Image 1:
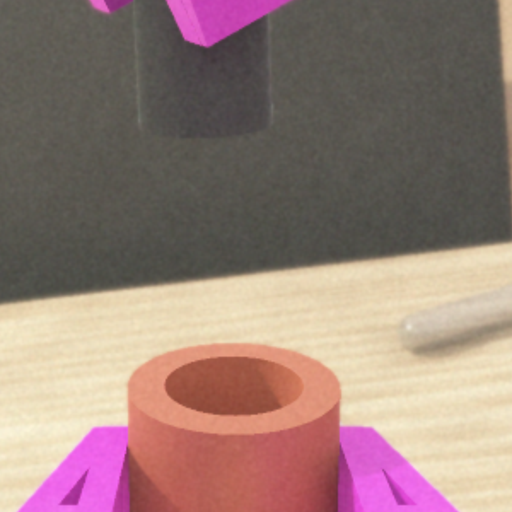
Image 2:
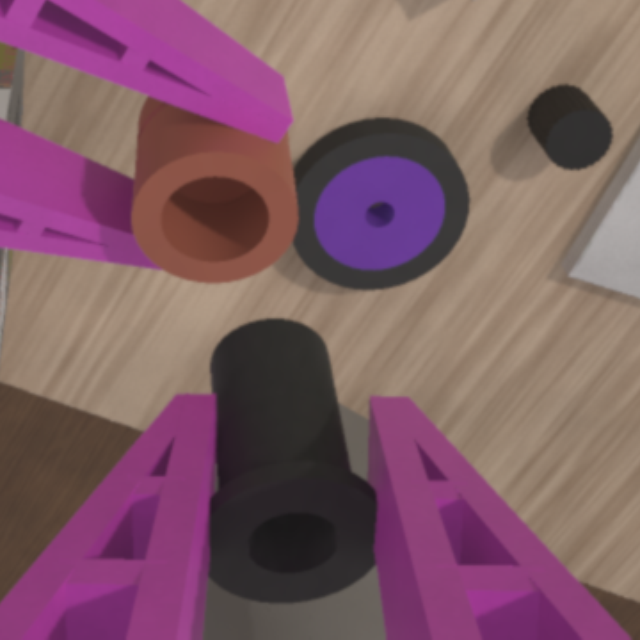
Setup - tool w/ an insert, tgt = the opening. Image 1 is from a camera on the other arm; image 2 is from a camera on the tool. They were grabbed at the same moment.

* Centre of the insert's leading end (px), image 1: (205, 125)
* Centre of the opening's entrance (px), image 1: (233, 384)
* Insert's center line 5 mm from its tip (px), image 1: (203, 77)
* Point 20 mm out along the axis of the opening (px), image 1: (234, 202)
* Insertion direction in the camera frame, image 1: [0.00, 0.97, 0.24]
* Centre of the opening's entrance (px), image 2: (215, 220)
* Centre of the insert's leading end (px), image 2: (269, 363)
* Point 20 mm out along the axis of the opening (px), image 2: (218, 323)
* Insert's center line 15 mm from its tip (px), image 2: (283, 464)
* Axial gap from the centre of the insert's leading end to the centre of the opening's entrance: 27.0 mm
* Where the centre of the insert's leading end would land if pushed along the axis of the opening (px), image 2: (258, 218)
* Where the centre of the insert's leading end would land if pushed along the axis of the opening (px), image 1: (205, 364)
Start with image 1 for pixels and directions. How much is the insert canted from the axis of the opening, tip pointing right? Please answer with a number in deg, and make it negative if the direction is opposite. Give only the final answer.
+2
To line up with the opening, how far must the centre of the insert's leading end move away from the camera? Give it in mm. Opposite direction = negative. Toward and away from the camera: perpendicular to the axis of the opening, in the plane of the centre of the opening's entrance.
-5.0
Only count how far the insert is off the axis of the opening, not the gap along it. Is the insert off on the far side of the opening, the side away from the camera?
Yes
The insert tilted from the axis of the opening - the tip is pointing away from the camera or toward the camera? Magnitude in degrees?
Toward, 1 degree
